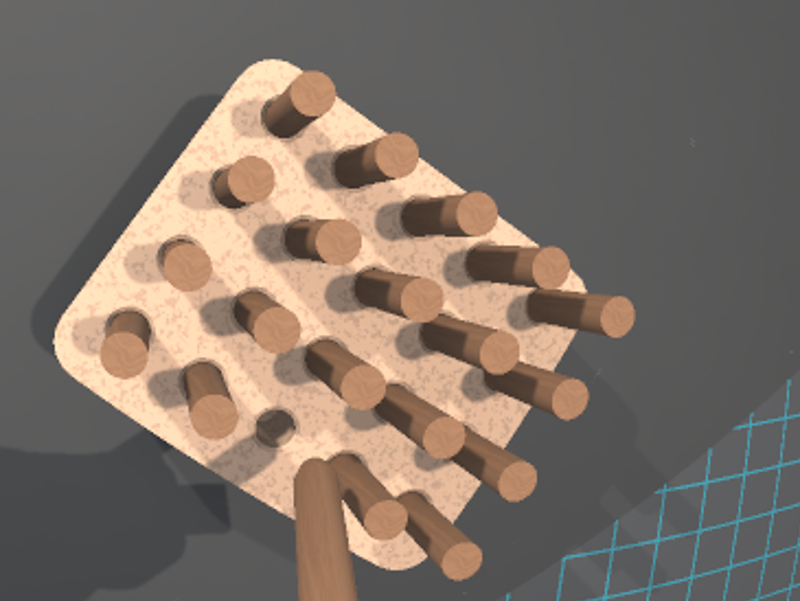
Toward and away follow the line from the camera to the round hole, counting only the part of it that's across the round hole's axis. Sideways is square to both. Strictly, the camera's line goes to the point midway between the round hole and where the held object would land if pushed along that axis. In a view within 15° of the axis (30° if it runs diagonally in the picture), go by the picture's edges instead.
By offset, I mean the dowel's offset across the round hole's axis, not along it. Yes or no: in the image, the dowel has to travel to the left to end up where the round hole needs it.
Yes

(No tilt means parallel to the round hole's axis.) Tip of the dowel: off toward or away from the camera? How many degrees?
Toward, 6°

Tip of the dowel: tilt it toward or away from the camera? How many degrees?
Away, 6°

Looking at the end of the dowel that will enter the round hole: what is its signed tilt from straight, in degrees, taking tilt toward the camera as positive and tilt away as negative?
6°

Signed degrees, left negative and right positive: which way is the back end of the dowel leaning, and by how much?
-13°

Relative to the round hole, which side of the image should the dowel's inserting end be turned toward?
Left

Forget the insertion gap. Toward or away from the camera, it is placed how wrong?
Too far away from the camera
